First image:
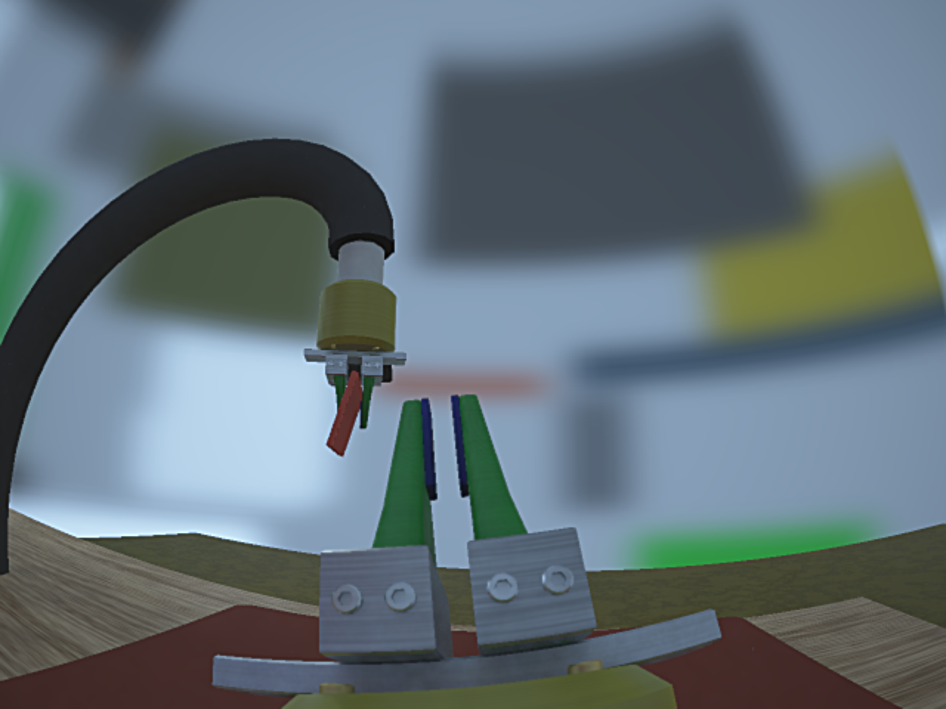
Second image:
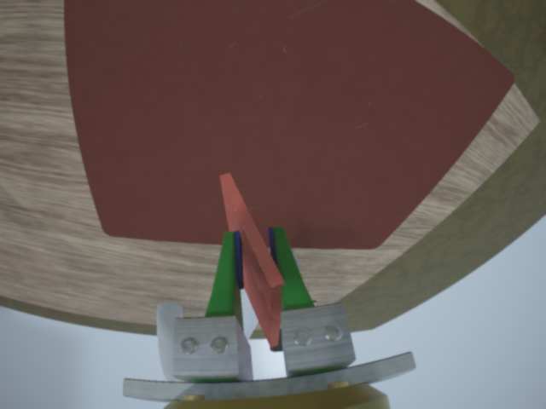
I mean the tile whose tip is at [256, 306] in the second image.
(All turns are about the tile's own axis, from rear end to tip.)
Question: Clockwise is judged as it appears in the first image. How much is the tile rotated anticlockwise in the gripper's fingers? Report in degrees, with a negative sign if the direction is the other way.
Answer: -18

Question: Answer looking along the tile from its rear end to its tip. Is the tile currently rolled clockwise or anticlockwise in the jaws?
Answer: anticlockwise

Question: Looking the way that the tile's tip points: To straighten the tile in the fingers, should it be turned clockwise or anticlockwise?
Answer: clockwise

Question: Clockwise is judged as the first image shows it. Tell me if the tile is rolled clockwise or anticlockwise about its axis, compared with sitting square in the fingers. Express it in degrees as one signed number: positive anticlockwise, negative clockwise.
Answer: -18
